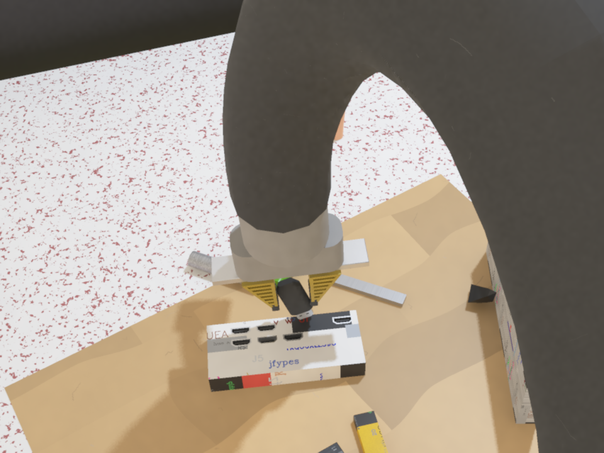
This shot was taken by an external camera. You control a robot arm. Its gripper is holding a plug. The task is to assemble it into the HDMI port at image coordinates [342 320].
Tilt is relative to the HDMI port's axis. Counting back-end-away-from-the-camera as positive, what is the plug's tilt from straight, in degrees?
5 degrees
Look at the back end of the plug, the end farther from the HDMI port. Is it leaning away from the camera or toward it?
Away
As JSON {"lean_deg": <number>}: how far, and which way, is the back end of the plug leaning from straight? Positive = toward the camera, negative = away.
{"lean_deg": -5}
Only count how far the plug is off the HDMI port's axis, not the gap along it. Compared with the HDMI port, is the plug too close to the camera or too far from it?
Too far
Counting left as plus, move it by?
-31 mm
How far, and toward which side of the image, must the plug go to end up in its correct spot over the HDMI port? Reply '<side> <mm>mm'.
right 31mm
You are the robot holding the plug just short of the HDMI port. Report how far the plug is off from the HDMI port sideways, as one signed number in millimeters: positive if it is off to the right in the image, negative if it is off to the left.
-31 mm
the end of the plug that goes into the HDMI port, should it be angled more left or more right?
left
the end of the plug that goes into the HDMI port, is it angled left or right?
right
